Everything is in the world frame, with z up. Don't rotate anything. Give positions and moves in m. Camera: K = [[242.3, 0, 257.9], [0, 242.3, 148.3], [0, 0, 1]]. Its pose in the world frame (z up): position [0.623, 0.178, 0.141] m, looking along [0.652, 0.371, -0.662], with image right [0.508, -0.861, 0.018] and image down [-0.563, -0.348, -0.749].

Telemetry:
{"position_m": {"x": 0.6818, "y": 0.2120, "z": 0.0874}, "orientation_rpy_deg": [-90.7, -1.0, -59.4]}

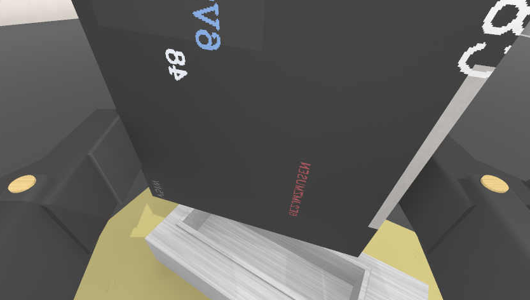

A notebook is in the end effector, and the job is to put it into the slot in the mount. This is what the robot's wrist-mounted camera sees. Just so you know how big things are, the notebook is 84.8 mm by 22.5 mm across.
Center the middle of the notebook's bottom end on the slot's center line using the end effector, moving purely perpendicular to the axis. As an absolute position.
{"x": 0.6799, "y": 0.2038, "z": 0.0874}
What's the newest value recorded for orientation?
[-90.7, -1.0, -59.4]
